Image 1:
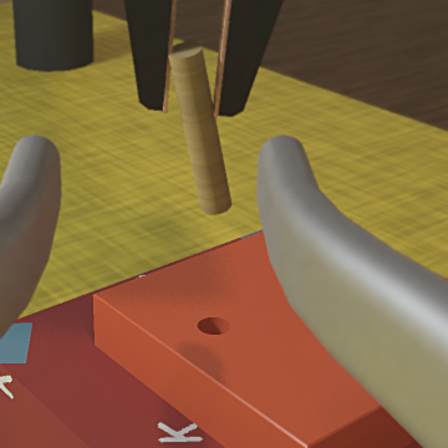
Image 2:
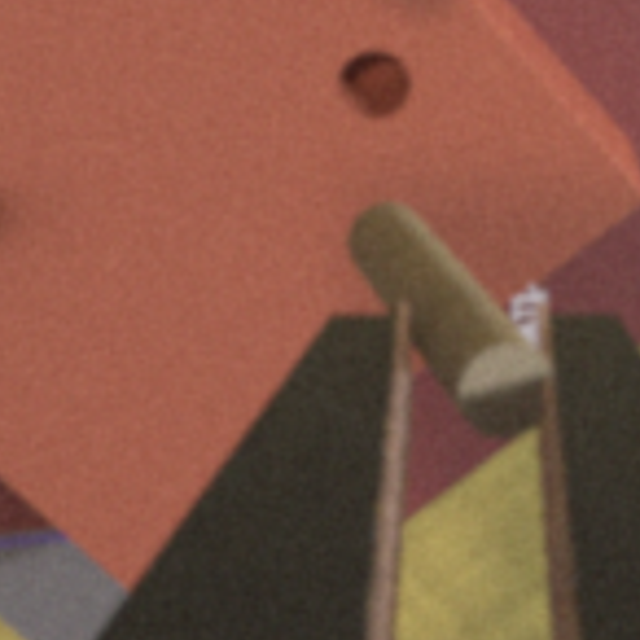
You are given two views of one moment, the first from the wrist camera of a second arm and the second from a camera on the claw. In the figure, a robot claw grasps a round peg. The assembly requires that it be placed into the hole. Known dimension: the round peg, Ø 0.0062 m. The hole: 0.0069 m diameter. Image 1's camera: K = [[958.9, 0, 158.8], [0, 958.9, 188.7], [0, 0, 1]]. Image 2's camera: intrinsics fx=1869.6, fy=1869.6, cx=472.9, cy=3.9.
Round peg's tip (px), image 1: [216, 205]
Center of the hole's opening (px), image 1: [213, 325]
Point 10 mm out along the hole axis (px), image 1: [214, 283]
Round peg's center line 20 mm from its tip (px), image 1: [198, 119]
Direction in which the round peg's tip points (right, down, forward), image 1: [0.19, 0.81, 0.56]
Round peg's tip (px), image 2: [385, 240]
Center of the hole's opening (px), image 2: [374, 85]
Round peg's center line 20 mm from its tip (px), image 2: [448, 319]
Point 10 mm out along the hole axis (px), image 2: [378, 129]
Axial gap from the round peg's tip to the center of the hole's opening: 26.0 mm
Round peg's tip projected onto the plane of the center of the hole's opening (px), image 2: [374, 108]
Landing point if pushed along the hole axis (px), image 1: [213, 319]

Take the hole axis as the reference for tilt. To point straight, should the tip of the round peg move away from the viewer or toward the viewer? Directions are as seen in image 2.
toward

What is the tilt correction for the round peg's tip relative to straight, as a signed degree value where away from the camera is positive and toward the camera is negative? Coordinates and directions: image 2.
-10°

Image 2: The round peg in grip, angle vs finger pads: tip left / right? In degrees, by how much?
15 deg left

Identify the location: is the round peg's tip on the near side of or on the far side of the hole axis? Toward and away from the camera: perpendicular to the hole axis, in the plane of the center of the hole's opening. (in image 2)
Far side

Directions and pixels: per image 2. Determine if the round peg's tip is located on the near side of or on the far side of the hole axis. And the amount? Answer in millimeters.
2.4 mm to the far side

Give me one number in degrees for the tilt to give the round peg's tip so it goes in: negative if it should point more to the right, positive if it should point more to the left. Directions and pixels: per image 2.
-11°

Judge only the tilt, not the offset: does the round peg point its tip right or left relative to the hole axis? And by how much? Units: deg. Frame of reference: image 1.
10 deg right

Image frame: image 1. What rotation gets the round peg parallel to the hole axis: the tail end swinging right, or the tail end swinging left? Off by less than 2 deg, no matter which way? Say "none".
Right

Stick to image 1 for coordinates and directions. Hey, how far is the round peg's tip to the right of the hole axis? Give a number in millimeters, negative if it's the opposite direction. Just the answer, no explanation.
-0.1
